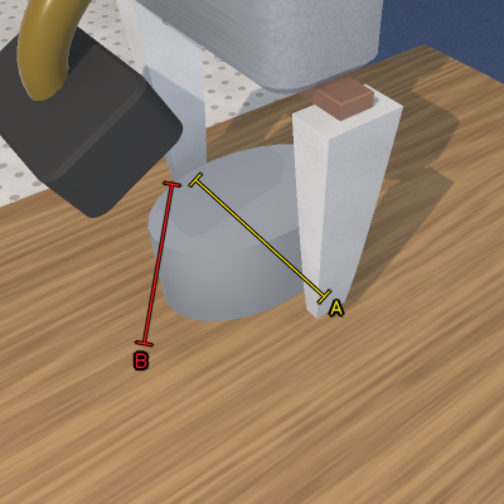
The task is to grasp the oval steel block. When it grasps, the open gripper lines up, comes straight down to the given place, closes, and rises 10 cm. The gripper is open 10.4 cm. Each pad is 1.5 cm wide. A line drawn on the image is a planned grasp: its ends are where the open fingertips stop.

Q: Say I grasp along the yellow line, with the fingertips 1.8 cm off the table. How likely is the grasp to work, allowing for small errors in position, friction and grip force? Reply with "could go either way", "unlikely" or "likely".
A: likely
